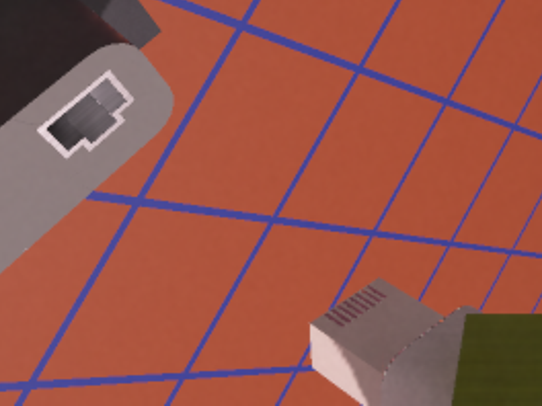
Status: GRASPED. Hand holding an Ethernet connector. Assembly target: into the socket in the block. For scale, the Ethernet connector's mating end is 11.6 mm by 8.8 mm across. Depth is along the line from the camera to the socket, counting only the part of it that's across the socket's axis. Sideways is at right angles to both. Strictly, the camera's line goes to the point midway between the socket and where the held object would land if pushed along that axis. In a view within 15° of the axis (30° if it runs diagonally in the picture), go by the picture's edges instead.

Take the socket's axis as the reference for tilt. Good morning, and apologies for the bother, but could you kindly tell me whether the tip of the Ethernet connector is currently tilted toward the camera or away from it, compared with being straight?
Away
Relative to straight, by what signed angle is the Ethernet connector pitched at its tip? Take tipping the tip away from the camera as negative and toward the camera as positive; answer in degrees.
-7.5°
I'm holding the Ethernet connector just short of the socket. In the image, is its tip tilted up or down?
Down
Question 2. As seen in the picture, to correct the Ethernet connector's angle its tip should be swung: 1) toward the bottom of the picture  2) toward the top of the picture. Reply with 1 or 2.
2
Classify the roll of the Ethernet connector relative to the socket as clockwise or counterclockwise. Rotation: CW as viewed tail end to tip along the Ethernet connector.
Clockwise
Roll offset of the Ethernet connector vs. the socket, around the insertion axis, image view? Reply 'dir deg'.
cw 29.6
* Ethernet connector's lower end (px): [345, 320]
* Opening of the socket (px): [87, 114]
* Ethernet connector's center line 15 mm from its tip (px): [428, 375]
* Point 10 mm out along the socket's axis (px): [116, 142]
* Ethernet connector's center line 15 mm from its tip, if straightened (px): [424, 394]
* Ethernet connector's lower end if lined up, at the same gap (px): [330, 351]
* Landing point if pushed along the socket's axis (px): [98, 90]
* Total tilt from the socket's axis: 10.0°
